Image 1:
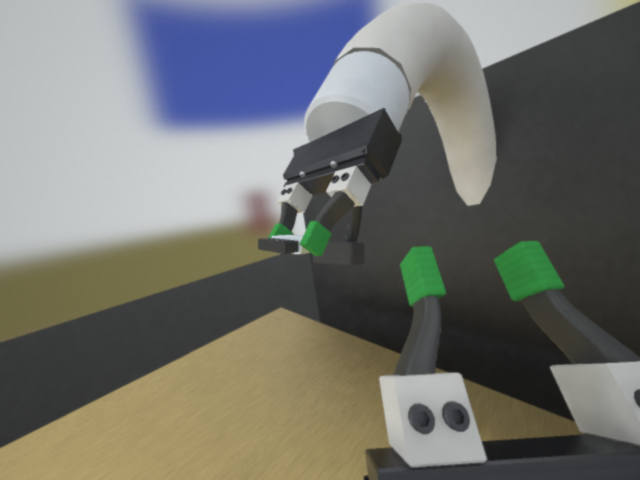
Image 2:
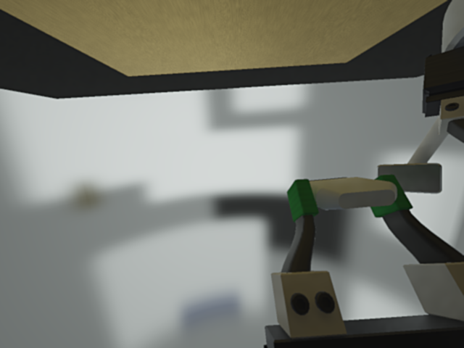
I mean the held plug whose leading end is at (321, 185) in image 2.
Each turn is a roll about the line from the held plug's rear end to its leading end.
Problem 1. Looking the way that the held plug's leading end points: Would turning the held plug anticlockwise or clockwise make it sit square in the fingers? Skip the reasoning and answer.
Clockwise
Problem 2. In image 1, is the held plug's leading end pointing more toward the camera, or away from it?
Toward
